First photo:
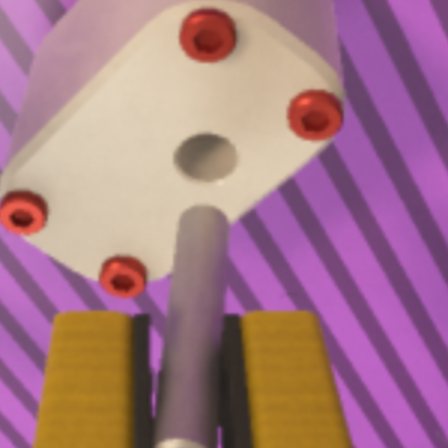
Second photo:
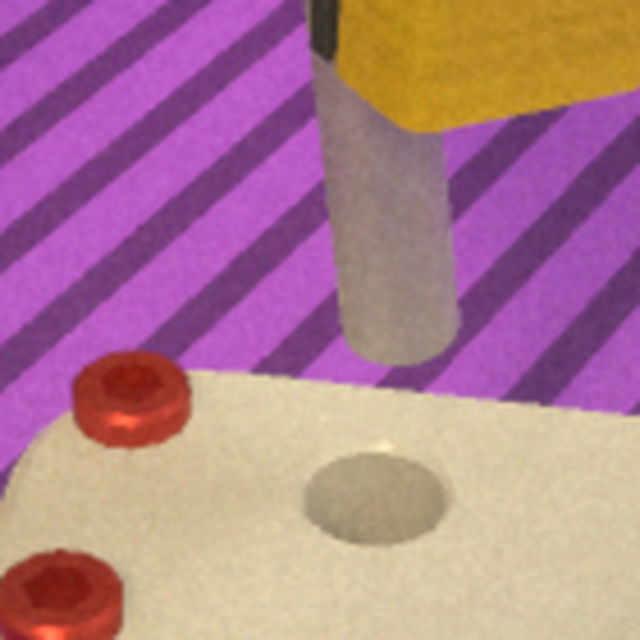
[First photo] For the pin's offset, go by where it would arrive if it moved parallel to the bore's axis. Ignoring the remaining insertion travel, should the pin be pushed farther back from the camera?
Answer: No.
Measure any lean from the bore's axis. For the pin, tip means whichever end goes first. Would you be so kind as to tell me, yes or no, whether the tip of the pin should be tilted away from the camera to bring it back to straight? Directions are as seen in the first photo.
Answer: No
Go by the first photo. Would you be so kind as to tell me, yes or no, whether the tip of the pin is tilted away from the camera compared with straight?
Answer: Yes
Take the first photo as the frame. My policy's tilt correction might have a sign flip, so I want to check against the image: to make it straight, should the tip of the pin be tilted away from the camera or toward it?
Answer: The tip should be tilted toward the camera.
